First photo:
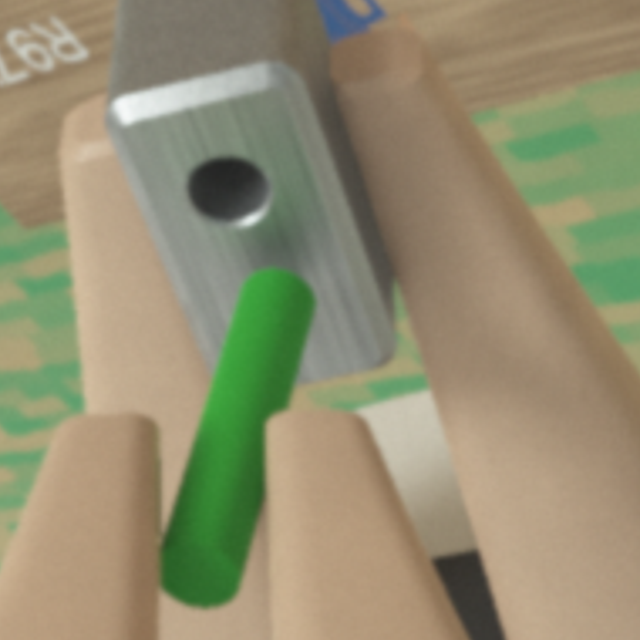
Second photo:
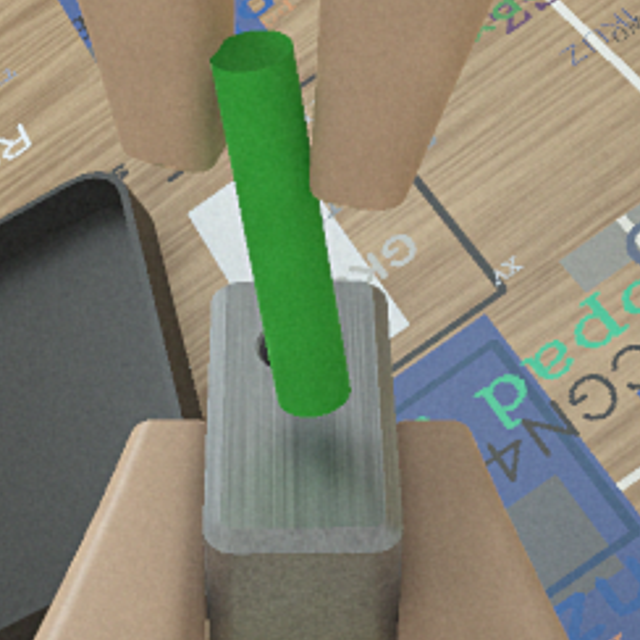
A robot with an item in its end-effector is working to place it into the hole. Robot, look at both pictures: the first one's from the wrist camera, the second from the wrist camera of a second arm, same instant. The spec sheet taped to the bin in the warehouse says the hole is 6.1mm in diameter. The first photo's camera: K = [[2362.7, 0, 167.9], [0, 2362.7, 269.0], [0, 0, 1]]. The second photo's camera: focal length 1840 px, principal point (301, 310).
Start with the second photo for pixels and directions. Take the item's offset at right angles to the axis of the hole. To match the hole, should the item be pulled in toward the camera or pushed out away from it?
Pushed out
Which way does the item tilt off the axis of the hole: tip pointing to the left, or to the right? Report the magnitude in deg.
Right, 8.4 degrees
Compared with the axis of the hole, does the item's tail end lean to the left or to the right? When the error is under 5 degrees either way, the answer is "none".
Left
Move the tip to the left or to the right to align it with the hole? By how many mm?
Left, 1.4 mm
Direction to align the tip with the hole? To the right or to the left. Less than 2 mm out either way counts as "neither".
neither
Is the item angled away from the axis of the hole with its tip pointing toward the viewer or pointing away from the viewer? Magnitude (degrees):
Toward, 5.4 degrees
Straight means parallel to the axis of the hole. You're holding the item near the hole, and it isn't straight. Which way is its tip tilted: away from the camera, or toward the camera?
toward
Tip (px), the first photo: (278, 299)
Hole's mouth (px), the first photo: (228, 192)
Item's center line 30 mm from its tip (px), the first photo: (199, 569)
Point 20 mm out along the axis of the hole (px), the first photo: (221, 370)
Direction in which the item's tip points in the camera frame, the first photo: [0.21, -0.59, 0.78]
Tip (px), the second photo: (314, 393)
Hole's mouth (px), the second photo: (296, 345)
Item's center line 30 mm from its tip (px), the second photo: (252, 58)
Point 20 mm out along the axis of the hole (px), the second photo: (295, 153)
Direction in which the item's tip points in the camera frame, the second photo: [0.15, 0.80, 0.59]
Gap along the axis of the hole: 3.0 mm
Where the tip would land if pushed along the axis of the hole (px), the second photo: (313, 420)
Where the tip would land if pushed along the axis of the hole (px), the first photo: (278, 274)
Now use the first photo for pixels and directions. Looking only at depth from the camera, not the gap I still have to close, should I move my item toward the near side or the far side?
Toward the near side.
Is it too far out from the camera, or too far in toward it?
Too far out from the camera, 7.9 mm.
